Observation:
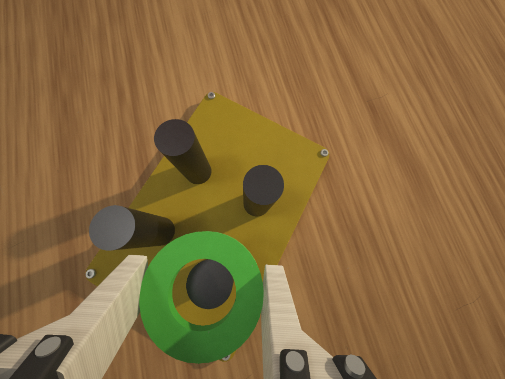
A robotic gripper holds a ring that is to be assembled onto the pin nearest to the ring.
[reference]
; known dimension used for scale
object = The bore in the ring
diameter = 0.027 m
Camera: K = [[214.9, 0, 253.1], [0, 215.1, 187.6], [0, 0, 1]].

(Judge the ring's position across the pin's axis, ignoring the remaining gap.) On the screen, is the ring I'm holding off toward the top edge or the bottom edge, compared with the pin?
bottom
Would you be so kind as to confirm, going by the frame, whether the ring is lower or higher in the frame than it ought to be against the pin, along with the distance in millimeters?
Lower, 0.8 mm
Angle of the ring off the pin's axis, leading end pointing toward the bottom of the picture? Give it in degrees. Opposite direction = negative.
-3
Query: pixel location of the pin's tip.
(209, 283)
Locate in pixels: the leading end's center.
(204, 290)
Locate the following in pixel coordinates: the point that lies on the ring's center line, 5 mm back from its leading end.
(202, 294)
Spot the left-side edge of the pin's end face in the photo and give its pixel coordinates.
(186, 283)
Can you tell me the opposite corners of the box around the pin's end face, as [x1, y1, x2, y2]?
[186, 259, 232, 309]
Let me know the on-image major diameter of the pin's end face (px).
50
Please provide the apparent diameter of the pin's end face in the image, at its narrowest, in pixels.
46
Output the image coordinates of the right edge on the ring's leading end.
(262, 289)
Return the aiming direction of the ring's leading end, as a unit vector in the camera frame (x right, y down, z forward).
[-0.04, 0.18, 0.98]
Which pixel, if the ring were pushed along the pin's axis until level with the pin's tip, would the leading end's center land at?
(208, 285)
